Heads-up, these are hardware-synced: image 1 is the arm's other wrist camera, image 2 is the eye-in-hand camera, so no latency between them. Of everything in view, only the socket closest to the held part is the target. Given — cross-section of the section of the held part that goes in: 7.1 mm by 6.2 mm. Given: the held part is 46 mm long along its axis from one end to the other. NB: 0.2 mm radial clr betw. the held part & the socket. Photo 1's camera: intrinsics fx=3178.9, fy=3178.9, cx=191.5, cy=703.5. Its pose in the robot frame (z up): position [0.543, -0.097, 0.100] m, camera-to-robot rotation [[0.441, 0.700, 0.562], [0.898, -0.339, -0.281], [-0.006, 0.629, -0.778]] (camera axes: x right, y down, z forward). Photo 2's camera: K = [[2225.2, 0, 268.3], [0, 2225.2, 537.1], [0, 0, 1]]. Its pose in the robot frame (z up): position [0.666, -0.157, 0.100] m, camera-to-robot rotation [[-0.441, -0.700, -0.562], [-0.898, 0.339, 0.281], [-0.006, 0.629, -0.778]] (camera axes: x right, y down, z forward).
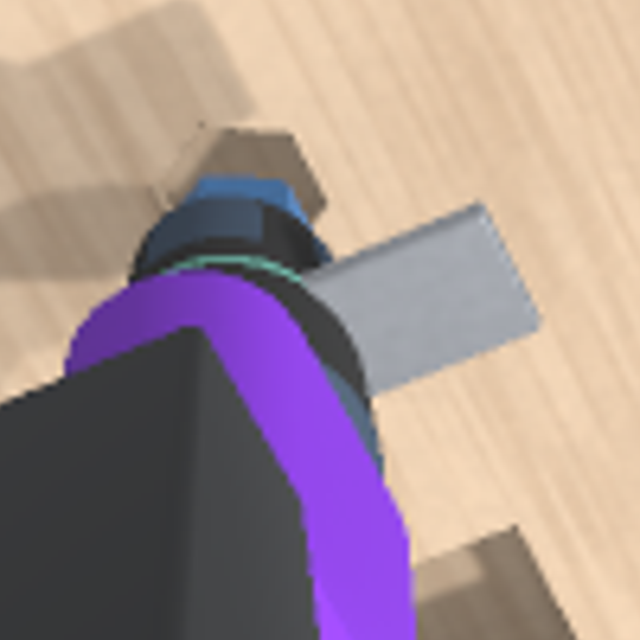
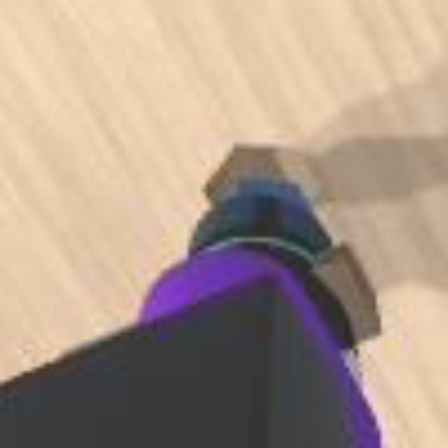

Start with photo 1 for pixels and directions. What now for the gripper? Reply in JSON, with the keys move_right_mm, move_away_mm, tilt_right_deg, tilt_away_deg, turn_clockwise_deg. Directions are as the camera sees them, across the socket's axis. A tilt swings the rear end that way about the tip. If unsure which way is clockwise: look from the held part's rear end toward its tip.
{"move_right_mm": 0.0, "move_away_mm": 0.0, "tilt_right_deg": 0, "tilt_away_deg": 0, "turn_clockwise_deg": 0}
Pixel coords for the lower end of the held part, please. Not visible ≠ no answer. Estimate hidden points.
(238, 229)
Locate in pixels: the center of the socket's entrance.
(238, 199)
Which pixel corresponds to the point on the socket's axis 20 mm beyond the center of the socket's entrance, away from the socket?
(241, 468)
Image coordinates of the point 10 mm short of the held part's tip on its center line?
(239, 359)
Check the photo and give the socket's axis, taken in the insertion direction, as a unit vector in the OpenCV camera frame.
[0.01, -0.63, 0.78]
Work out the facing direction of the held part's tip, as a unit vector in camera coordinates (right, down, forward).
[0.01, -0.63, 0.78]
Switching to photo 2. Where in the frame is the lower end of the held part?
(264, 216)
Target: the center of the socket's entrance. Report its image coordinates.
(264, 194)
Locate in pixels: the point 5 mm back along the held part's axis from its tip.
(264, 261)
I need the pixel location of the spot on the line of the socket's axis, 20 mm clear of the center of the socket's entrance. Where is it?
(261, 383)
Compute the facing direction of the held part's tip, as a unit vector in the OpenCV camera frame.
[0.00, -0.63, 0.78]
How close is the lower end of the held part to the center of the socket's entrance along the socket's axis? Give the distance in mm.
2.6 mm
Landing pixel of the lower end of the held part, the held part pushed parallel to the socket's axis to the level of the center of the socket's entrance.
(265, 195)
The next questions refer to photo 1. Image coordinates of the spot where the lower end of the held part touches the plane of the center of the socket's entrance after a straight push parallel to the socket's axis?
(238, 198)
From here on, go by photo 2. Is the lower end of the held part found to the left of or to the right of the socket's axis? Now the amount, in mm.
0.0 mm
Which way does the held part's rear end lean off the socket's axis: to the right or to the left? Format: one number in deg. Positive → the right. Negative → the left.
0
